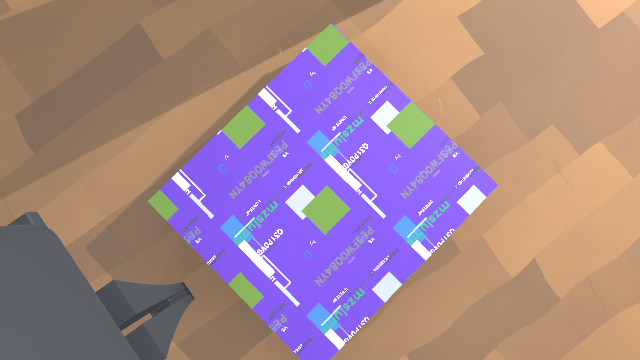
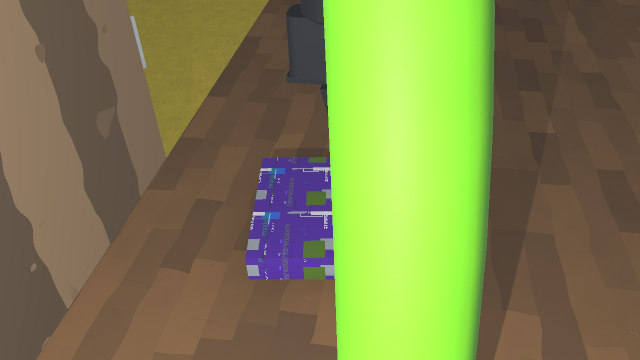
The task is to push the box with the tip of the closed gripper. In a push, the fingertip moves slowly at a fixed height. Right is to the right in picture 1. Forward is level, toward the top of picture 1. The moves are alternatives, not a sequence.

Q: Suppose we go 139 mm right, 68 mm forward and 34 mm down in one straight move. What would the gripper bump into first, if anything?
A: The box

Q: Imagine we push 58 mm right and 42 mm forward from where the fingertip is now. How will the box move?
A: It slides along with almost no turn.

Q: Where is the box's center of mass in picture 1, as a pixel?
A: (323, 194)

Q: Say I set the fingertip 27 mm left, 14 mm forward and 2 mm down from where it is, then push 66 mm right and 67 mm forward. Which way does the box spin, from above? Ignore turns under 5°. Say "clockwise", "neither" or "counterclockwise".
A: clockwise

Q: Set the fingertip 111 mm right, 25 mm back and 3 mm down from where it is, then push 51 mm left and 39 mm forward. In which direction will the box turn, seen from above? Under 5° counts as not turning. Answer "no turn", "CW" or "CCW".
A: CW

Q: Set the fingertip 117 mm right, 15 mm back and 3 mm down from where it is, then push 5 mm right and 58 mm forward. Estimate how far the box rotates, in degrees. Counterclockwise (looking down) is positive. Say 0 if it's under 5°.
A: 16

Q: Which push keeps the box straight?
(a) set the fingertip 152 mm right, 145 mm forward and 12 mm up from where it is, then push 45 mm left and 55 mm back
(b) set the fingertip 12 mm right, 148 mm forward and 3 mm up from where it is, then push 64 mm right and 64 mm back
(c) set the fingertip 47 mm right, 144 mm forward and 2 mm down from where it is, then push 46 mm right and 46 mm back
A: (a)

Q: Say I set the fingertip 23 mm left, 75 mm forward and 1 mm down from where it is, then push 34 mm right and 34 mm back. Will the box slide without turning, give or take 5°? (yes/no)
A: no

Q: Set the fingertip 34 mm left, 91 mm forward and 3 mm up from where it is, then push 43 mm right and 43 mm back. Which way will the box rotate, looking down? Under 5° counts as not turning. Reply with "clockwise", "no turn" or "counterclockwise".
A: counterclockwise

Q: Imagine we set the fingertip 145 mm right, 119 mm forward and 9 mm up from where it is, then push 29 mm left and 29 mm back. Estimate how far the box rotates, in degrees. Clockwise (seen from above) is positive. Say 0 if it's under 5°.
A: 0
